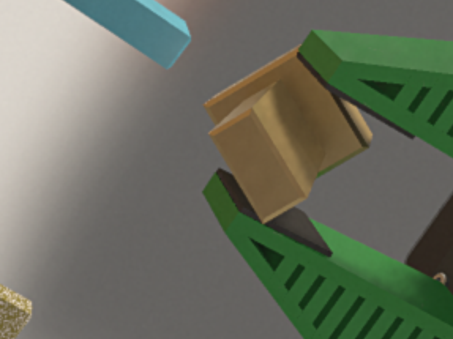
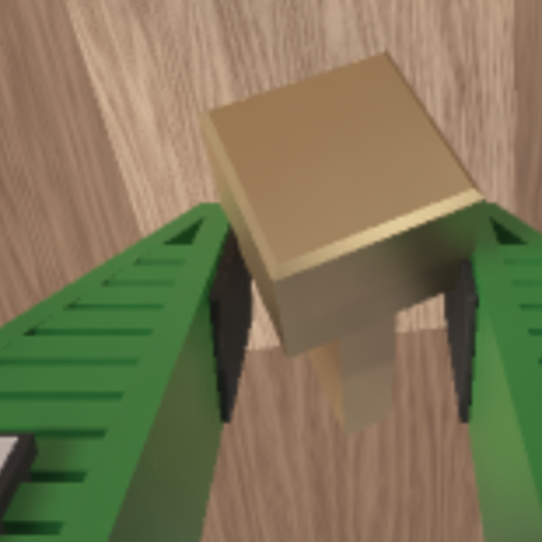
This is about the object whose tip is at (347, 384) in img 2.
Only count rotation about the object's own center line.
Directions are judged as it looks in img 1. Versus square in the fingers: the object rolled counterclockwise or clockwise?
Clockwise
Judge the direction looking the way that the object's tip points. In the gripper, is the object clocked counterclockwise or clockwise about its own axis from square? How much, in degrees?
Counterclockwise, 25°
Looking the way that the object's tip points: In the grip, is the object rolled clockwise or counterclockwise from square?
Counterclockwise
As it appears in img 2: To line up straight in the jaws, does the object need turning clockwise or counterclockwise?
Clockwise
